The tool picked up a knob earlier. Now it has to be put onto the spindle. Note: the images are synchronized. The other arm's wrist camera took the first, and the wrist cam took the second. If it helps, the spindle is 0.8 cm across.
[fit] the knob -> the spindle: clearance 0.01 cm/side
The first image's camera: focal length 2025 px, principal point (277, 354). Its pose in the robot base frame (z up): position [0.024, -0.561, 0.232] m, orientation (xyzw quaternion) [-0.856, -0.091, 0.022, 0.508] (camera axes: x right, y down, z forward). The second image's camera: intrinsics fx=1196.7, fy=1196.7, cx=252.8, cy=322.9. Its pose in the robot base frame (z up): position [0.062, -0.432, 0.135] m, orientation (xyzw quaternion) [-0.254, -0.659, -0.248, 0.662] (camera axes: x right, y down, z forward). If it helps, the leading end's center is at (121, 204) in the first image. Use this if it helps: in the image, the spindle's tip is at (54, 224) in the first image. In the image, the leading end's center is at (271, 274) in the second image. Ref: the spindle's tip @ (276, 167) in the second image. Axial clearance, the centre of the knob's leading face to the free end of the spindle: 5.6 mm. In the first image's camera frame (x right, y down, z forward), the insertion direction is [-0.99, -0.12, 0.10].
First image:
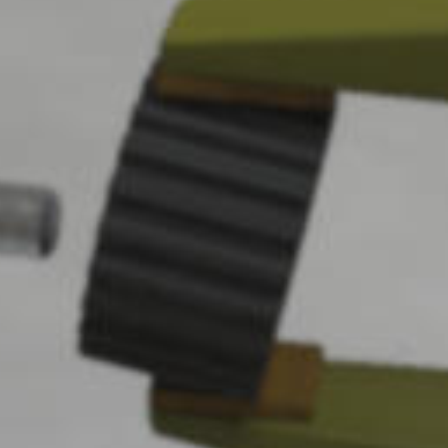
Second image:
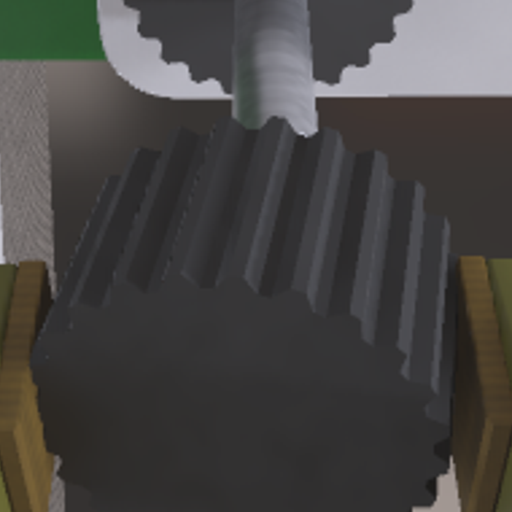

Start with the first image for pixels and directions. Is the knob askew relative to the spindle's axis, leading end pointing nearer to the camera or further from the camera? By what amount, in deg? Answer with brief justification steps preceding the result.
If it were straight, the knob would be seen about 80° from end-on
It's seen about 84° from end-on
Its rear end leans 84 - 80 = 4° further from the camera, so its leading end points nearer to the camera
Answer: 4° nearer
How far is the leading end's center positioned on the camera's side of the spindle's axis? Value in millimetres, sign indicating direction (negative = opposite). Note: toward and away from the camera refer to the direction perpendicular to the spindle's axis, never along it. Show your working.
The first image: leading end at (121, 204), spindle at (54, 224)
The second image: leading end at (271, 274), spindle at (276, 167)
Let g be the gap along the axis, d the offset away from the first image's camera, and s the offset downward in the first image
s ≈ -3.0 mm
In the first image it looks 7.1 mm out along the axis: 0.98 g + 0.21 d = 7.1
In the second image it looks 9.8 mm out along the axis: 0.6 g + 0.71 d - 0.37 s = 9.8
Solving: g = 5.6 mm, d = 7.5 mm
Answer: -7.5
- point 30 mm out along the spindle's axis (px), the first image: (331, 255)
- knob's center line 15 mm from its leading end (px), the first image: (251, 240)
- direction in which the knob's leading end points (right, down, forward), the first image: [-0.96, -0.27, 0.01]
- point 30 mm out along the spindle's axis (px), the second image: (285, 412)
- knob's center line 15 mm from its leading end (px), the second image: (243, 391)
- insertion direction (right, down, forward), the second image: [-0.01, -0.69, 0.72]
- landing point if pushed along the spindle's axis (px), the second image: (269, 235)
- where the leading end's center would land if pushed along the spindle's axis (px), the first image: (71, 199)
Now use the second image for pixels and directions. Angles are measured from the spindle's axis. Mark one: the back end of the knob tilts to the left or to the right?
left
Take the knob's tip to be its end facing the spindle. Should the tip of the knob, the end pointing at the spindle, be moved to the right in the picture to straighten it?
No
